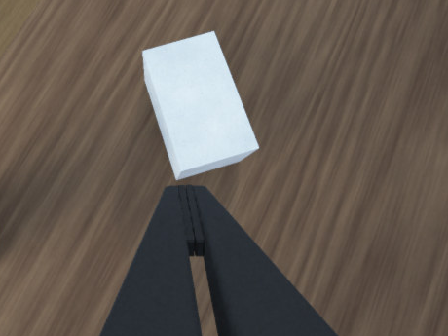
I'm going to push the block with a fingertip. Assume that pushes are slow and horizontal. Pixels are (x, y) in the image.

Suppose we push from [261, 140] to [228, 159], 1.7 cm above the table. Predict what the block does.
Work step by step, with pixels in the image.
In the image, it goes mostly left.
The center of mass is at [194, 109]. Projected to the push's height, it's at [192, 113].
The push's line passes below the center of mass.
Pushing left, below the center of mass, turns it clockwise.
Answer: It slides, and turns clockwise by about 20° (seen from above).
